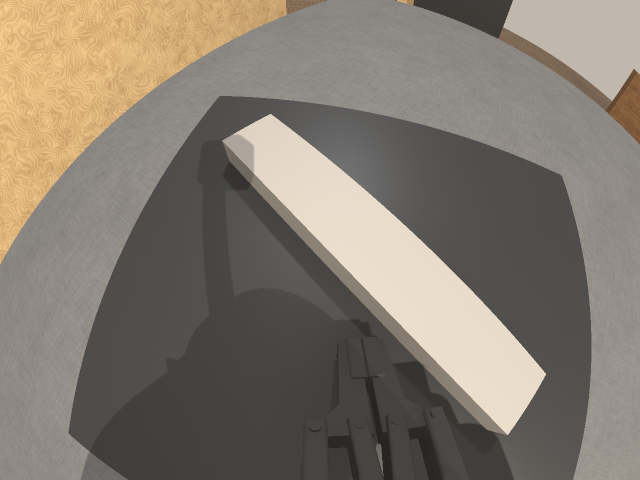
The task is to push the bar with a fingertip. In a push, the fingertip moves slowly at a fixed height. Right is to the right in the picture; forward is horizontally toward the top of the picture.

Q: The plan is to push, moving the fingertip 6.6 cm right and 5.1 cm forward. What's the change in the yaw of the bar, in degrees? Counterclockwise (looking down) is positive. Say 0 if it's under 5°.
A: 33

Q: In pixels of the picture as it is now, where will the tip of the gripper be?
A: (464, 249)
